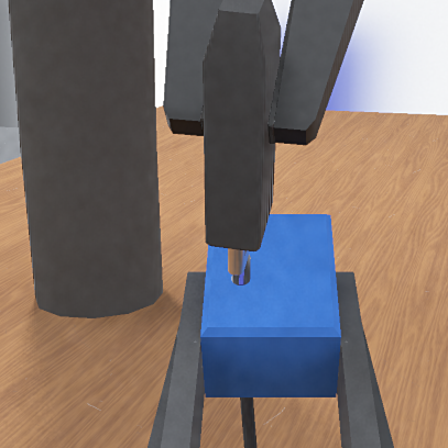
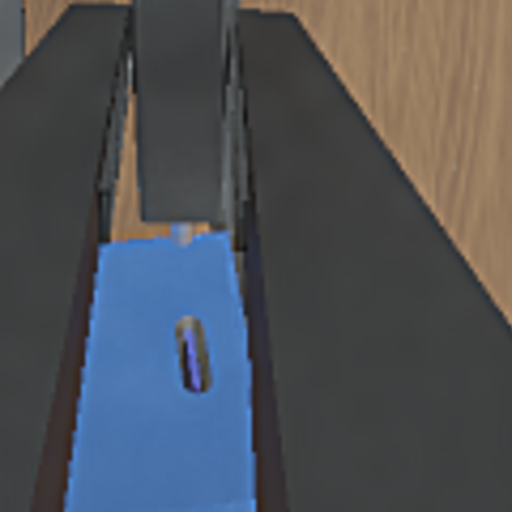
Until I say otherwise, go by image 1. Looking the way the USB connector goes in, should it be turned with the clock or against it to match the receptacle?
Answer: Against it
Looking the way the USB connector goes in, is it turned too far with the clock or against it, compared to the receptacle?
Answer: With it
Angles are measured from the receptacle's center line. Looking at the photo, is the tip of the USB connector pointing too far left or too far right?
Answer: It's pointing too far left.
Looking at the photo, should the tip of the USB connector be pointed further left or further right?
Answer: It should be pointed further right.
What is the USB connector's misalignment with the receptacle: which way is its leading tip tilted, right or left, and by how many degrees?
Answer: Left, 2 degrees
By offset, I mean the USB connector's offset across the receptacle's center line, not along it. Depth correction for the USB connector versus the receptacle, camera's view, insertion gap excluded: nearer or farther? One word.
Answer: farther
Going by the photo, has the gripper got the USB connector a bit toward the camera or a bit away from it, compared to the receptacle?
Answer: A bit toward the camera, 10 mm.
